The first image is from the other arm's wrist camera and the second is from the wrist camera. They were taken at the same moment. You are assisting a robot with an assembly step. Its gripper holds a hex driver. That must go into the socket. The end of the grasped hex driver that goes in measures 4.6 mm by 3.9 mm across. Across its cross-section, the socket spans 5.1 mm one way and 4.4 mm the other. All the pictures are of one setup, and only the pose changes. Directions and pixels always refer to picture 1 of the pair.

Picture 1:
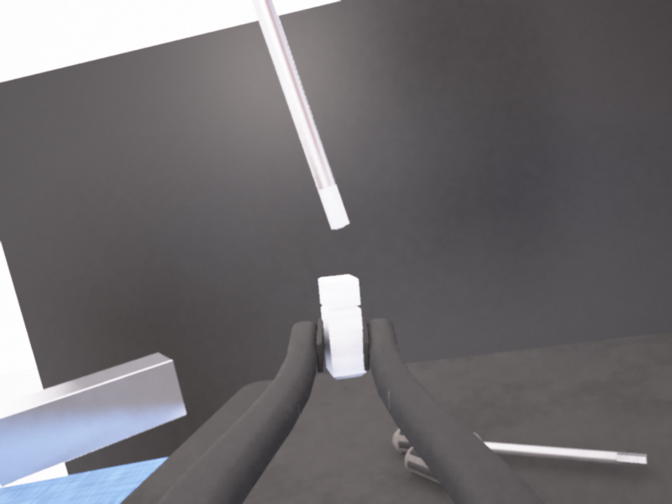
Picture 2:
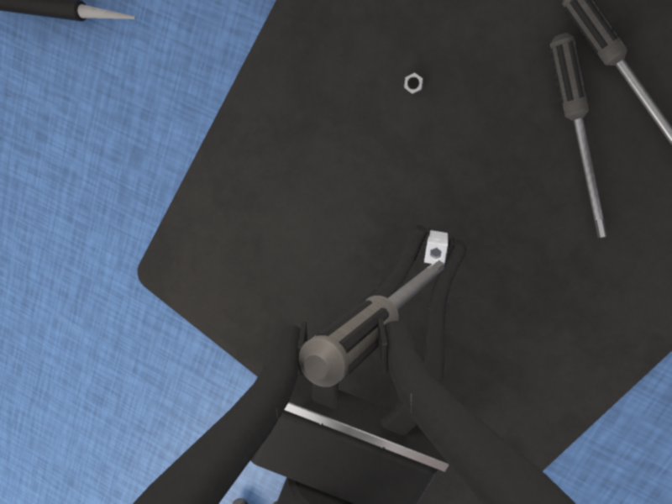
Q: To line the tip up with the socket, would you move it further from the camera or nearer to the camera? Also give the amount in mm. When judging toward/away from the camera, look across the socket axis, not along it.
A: Further, 1.0 mm
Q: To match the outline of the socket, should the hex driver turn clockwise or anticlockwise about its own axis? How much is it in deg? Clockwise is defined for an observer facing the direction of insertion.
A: Clockwise, 10°
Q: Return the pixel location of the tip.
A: (340, 227)
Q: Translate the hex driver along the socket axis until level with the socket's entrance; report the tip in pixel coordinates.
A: (345, 277)

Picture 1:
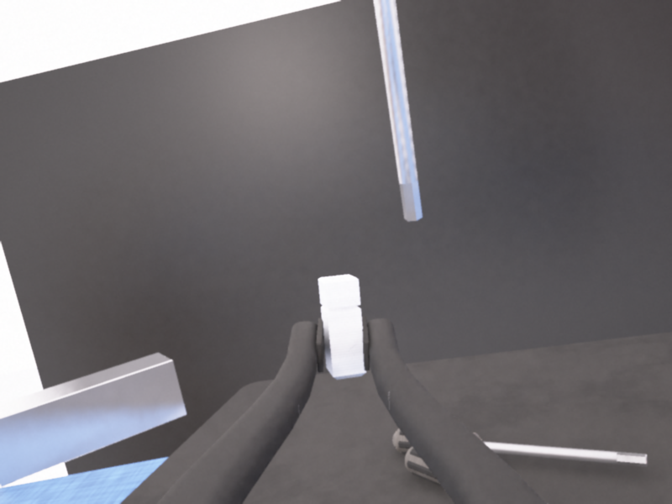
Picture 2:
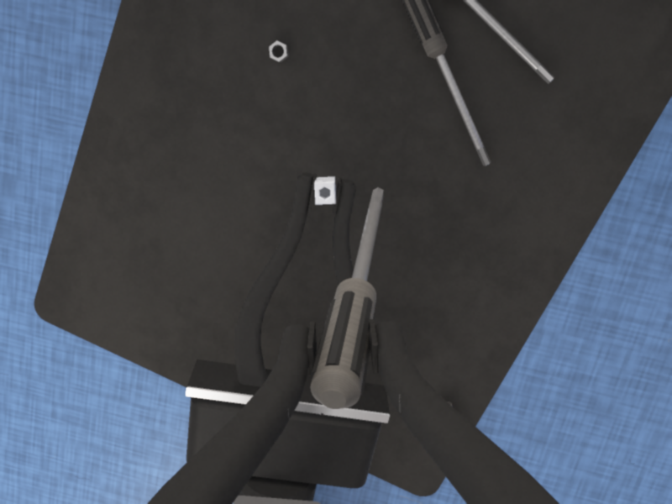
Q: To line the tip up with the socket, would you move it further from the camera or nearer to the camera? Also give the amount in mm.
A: Nearer, 6.3 mm
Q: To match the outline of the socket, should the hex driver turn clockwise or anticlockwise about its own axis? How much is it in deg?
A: 0°
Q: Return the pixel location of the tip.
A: (413, 218)
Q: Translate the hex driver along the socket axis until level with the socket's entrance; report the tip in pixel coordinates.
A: (417, 268)

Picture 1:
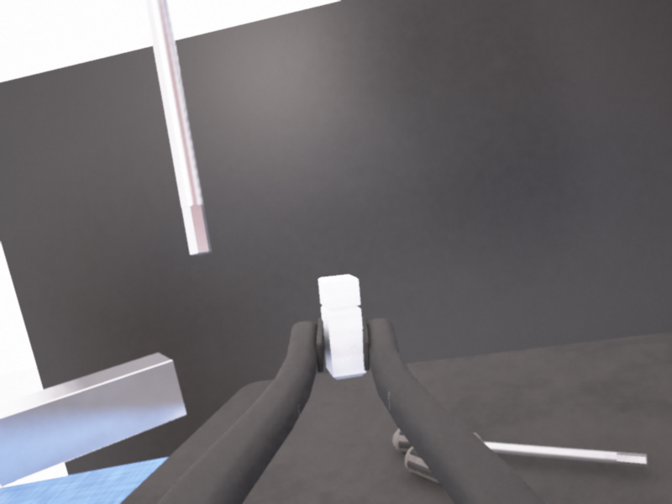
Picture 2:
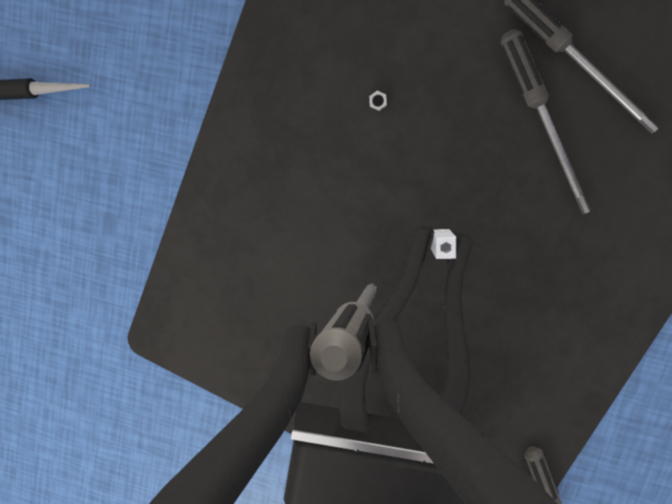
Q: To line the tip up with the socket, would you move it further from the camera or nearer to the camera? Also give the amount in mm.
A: Further, 16.5 mm
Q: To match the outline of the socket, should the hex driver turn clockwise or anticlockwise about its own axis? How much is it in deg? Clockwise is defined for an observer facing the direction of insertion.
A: Anticlockwise, 12°
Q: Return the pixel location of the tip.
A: (201, 254)
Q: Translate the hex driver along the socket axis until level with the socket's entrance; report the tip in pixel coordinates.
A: (206, 300)

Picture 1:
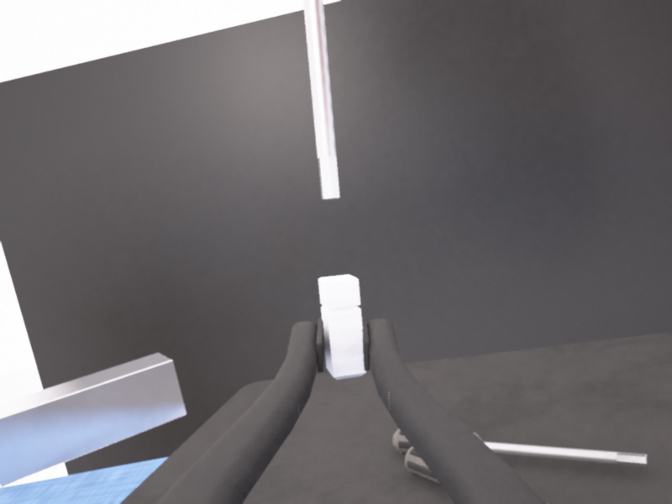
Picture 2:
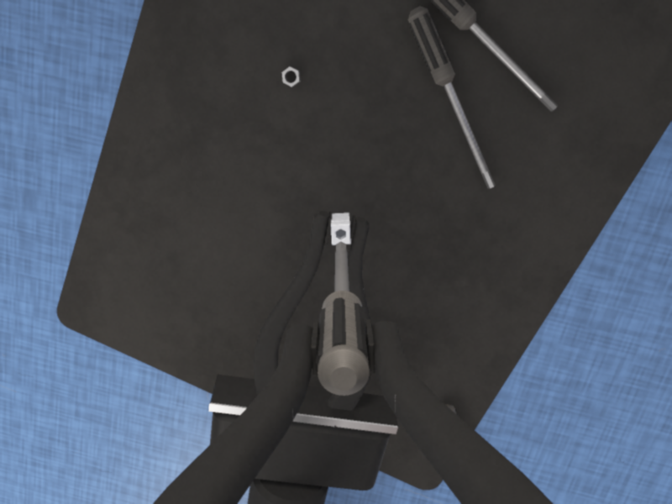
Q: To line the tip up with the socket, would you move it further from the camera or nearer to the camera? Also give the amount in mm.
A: 0.0 mm
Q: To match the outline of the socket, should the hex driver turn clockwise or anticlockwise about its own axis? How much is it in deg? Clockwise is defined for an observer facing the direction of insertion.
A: 0°
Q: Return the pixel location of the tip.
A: (330, 199)
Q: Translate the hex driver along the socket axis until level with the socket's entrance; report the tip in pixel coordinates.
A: (337, 277)

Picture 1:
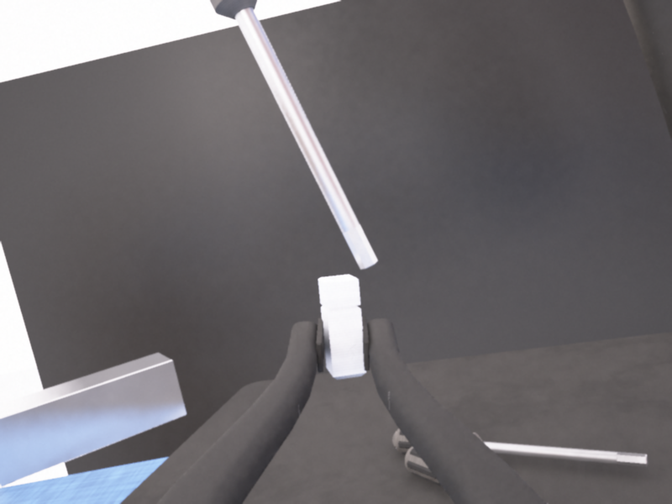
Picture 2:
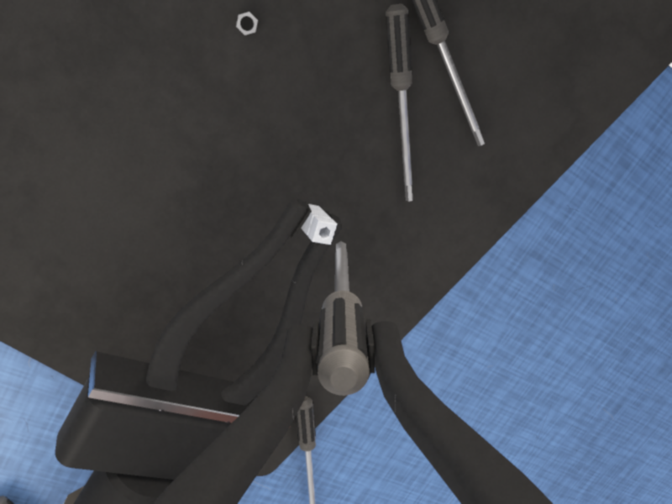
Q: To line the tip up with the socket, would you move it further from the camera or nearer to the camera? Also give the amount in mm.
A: Further, 1.9 mm
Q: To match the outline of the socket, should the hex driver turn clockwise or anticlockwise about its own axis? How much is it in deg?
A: Clockwise, 19°
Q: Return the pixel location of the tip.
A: (369, 265)
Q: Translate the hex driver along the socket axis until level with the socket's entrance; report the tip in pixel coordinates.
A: (370, 276)
